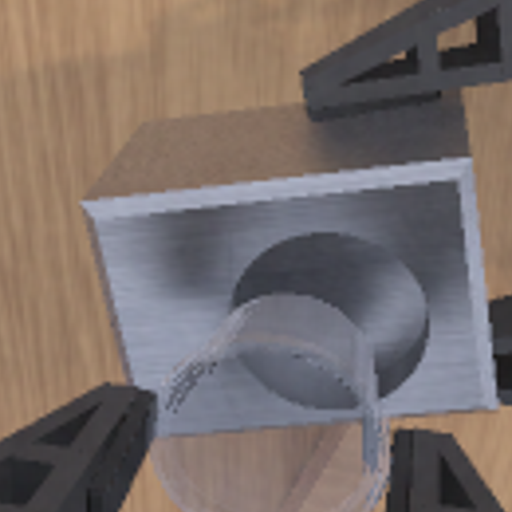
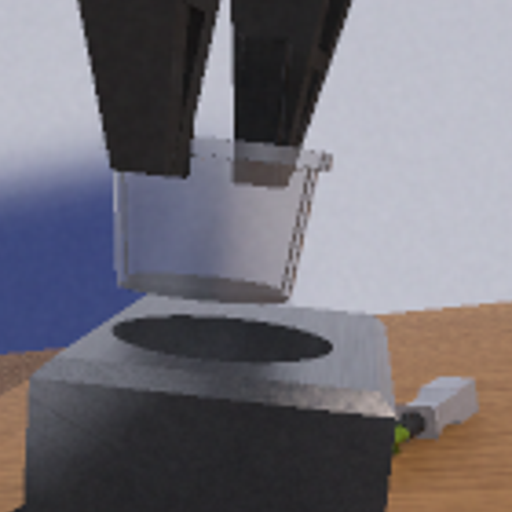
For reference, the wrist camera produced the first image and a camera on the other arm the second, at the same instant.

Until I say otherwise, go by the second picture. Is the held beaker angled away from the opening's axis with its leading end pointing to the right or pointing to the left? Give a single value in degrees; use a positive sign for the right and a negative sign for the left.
-1

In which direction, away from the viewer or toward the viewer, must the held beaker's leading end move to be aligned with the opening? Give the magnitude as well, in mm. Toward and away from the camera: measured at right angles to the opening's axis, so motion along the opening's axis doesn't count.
Toward, 5.7 mm

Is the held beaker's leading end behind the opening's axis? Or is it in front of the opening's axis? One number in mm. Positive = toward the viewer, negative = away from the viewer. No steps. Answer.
-5.7
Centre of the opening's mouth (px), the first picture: (328, 324)
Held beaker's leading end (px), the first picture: (291, 368)
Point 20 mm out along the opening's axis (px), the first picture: (316, 404)
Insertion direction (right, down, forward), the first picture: [0.08, -0.37, 0.93]
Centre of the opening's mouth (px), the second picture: (223, 336)
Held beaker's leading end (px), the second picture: (204, 290)
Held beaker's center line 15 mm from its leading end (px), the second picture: (215, 174)
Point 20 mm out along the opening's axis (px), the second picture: (236, 176)
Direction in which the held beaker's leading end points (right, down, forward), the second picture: [-0.10, 0.99, 0.13]
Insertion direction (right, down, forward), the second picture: [-0.09, 0.98, 0.18]
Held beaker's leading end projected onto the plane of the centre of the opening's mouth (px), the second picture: (201, 326)
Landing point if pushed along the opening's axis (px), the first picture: (295, 350)
